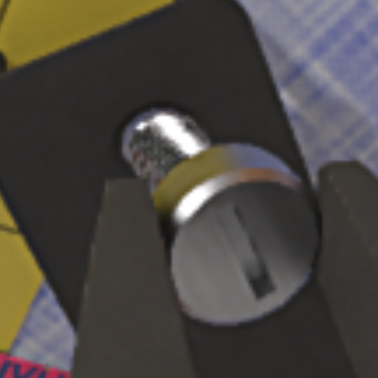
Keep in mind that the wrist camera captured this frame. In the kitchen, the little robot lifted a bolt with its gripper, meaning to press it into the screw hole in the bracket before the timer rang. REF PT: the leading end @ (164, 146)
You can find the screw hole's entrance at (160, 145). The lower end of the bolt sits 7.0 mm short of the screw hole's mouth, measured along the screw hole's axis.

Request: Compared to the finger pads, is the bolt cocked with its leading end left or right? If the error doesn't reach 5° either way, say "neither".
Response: left
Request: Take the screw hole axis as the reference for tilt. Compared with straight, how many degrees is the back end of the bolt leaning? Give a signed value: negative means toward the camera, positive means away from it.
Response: -5°
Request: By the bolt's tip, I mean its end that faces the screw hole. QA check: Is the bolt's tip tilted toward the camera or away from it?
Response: The tip is tilted 5° away from the camera.
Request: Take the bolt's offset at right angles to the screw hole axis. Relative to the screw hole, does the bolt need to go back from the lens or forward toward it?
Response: Back from the lens, 3.7 mm.
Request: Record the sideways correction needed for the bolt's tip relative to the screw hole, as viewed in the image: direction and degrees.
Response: Right, 10°
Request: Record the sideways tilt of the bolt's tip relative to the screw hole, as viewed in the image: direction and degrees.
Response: Left, 10°
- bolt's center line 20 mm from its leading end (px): (205, 199)
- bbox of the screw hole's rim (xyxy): [122, 111, 197, 177]
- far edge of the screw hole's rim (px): (168, 176)
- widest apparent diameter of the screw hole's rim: 76 px
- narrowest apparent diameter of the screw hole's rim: 65 px
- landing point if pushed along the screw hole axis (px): (158, 125)
